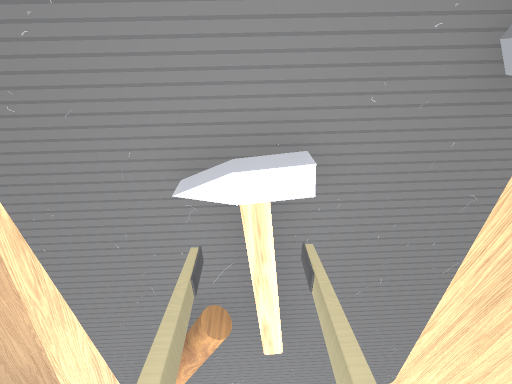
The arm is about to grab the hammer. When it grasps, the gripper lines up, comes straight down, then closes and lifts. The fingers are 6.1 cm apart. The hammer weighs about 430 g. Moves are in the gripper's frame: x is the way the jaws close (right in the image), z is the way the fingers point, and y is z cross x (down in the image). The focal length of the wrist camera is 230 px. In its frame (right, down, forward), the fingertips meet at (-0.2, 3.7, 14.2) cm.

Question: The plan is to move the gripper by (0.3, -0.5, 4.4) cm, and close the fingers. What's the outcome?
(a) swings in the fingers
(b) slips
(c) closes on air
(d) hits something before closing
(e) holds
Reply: e

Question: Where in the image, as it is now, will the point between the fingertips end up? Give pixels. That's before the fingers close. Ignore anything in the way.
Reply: (255, 206)
